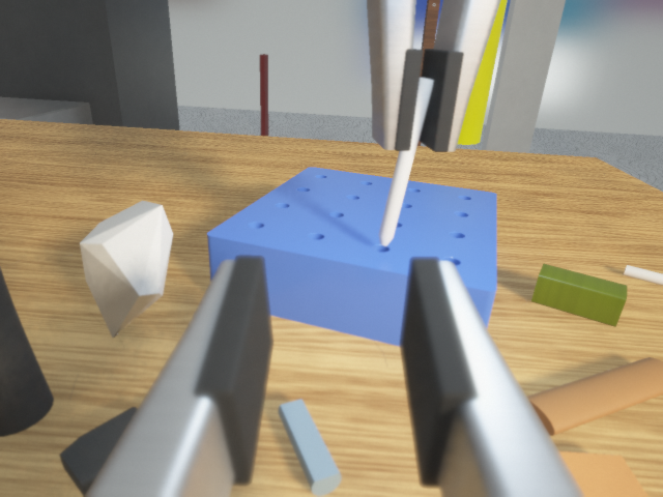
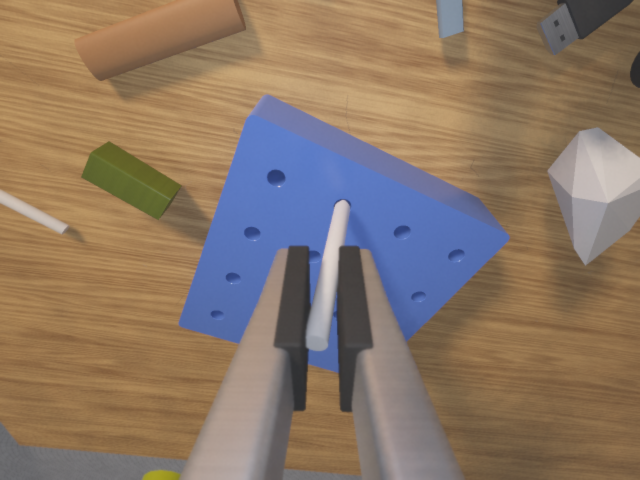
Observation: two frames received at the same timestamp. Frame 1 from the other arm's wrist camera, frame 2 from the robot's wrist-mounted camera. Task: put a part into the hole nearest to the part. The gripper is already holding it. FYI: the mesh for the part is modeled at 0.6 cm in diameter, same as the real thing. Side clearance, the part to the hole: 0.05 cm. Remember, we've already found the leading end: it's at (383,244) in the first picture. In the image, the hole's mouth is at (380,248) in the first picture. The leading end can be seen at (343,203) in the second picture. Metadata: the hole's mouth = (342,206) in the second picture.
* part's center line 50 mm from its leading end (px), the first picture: (415,120)
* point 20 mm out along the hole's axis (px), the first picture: (385,203)
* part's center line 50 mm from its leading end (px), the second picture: (324,297)
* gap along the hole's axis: 4 mm
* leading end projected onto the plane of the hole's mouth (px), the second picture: (343,199)
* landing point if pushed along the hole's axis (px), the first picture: (382,251)
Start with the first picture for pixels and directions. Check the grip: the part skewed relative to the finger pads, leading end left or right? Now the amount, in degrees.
left, 8.4 degrees
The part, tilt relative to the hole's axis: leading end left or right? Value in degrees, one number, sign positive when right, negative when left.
-7.4
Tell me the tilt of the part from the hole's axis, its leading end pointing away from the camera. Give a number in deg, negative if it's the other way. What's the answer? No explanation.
-4.5
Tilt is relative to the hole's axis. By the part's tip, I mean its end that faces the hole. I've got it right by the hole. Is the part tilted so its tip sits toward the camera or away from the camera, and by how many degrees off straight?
Tip toward the camera, 4.5°
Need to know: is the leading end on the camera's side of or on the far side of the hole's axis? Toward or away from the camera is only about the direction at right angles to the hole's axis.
camera's side
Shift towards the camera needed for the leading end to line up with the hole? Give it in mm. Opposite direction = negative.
-3
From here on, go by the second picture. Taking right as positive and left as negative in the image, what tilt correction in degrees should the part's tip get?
-8.6°
